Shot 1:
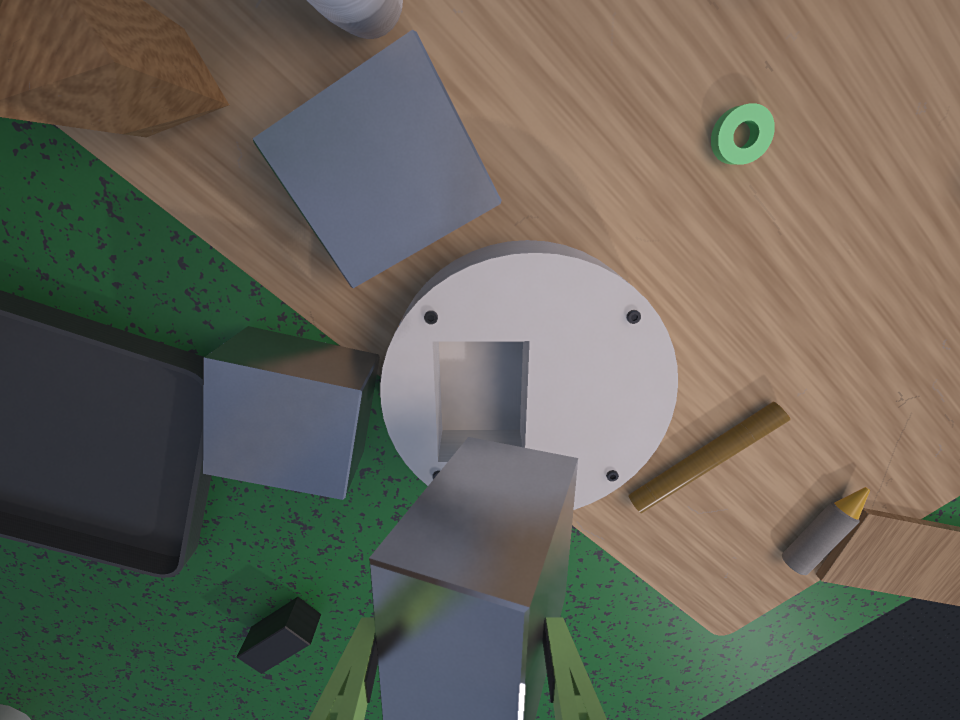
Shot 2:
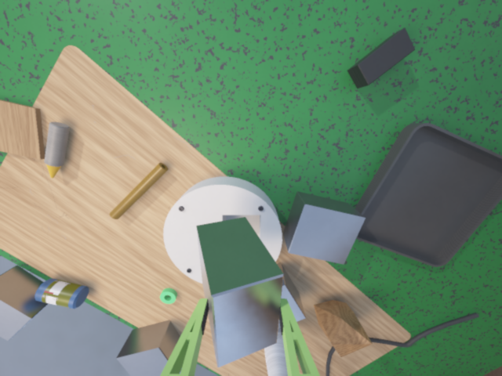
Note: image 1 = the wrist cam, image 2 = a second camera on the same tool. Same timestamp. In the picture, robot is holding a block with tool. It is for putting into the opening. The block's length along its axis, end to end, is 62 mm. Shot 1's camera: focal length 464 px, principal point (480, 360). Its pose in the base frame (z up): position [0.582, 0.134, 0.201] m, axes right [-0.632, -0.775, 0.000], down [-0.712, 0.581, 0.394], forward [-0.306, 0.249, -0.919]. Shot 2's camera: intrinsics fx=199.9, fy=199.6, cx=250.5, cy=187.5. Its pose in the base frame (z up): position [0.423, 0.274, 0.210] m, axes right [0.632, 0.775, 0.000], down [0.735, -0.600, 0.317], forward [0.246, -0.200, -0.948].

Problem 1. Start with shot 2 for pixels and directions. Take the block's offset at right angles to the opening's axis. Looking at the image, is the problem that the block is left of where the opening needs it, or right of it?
It's left of it.
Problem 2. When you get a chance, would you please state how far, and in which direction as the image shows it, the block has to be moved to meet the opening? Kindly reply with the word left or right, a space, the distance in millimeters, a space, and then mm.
right 15.5 mm
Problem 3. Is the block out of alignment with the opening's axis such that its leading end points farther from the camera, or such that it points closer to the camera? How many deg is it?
closer, 1°
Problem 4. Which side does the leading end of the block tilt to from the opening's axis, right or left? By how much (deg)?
left, 21°
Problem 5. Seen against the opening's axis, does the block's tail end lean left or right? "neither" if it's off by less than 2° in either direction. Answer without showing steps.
right
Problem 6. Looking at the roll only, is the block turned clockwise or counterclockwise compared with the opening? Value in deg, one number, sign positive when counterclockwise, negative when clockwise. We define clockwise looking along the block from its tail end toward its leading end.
0
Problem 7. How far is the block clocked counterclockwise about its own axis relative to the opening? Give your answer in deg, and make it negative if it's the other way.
0
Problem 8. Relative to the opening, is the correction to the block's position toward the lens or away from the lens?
Away from the lens
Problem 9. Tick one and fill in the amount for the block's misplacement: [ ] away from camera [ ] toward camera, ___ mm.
Toward camera, 17.3 mm
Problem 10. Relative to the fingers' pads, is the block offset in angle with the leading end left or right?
left
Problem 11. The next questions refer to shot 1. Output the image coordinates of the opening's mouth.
(481, 405)
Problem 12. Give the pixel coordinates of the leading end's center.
(518, 516)
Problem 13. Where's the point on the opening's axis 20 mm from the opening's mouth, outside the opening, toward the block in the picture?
(481, 430)
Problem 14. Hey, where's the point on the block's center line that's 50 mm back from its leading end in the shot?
(463, 636)
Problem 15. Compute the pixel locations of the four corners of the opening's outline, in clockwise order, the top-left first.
(432, 341), (529, 341), (524, 461), (438, 461)
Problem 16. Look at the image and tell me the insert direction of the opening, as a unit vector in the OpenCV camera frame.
[0.00, -0.39, 0.92]
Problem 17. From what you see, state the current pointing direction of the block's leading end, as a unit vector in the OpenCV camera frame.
[0.35, -0.31, 0.89]
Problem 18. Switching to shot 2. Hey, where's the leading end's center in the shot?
(223, 250)
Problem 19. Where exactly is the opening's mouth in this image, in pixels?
(241, 239)
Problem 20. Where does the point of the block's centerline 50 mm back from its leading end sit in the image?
(242, 304)
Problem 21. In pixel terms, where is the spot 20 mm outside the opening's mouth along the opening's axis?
(241, 251)
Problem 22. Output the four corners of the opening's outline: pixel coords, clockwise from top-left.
(222, 215), (260, 214), (260, 262), (224, 262)
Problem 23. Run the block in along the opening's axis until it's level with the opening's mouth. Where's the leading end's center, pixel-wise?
(228, 223)
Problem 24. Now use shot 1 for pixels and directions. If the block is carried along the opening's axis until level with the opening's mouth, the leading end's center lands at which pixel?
(510, 444)
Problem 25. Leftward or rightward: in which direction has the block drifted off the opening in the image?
Rightward
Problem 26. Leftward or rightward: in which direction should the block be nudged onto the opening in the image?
Leftward
